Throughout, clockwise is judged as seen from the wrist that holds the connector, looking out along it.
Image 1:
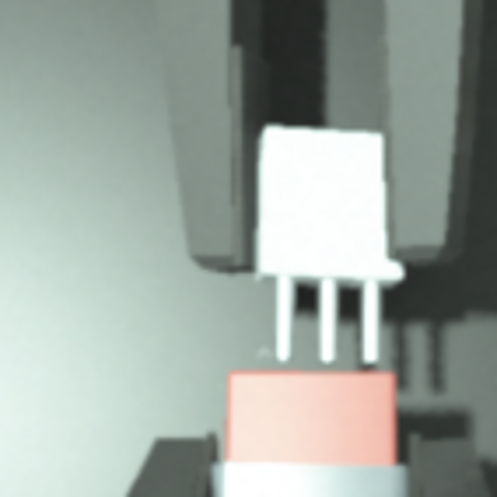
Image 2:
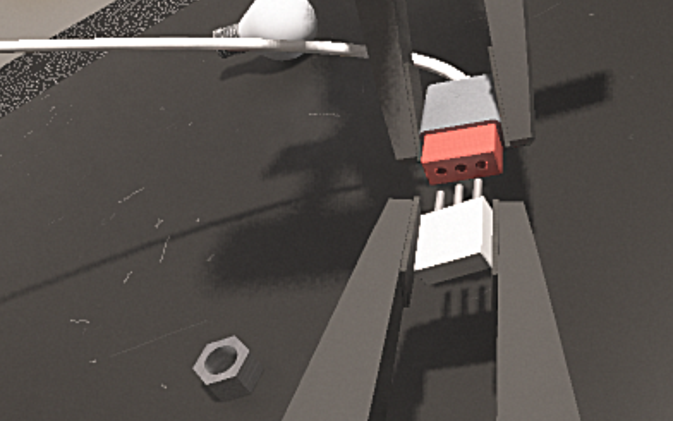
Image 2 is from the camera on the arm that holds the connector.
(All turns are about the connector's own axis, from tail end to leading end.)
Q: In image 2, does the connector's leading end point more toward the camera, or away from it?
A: Away
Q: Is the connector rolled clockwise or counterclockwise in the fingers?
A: Counterclockwise
